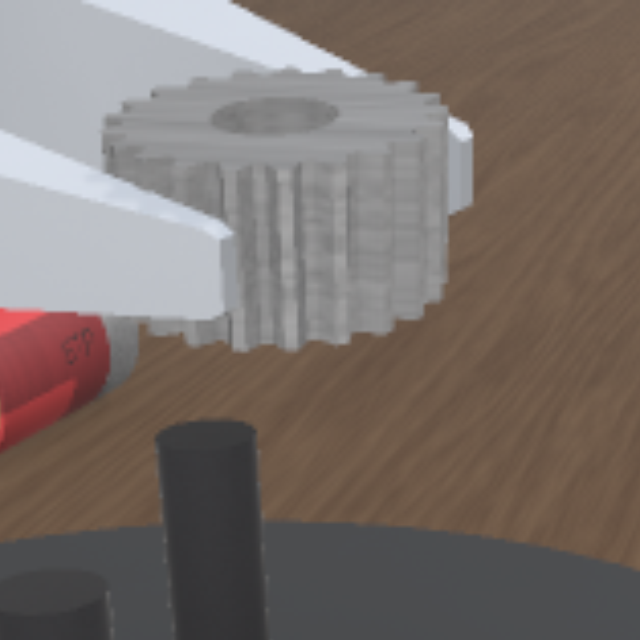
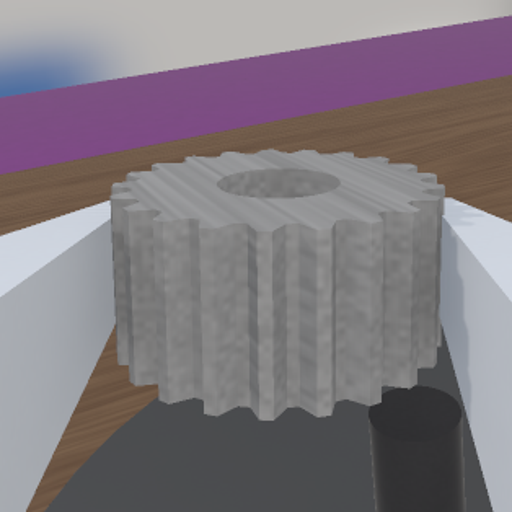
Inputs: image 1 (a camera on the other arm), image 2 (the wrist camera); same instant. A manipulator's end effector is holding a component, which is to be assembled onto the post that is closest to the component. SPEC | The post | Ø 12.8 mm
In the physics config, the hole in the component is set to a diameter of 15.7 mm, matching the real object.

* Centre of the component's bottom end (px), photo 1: [281, 287]
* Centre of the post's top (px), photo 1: [205, 434]
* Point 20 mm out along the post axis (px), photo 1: [192, 269]
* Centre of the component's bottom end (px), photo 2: [280, 337]
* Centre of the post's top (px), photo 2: [414, 412]
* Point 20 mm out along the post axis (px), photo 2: [407, 279]
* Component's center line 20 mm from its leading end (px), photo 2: [279, 189]
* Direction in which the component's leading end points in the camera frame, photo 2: [0.00, 0.99, 0.17]
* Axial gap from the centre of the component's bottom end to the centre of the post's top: 14.1 mm
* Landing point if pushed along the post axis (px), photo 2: [289, 429]
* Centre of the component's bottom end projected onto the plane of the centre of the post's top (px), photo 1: [287, 397]
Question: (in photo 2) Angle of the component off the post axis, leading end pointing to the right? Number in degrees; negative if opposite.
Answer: -4.6
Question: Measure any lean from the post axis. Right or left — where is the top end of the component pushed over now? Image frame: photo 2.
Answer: It is pushed over to the right.
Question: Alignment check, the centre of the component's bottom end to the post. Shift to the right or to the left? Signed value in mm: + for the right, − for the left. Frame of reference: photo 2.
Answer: 17.2
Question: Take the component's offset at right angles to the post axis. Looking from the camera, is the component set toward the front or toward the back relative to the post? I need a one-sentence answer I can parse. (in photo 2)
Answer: It is set toward the front.
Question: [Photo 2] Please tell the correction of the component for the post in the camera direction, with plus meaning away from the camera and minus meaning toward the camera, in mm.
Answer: +1.8 mm
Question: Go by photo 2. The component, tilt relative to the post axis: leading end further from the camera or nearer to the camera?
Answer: Nearer
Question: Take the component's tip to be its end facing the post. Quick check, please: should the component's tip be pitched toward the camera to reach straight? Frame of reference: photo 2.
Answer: No
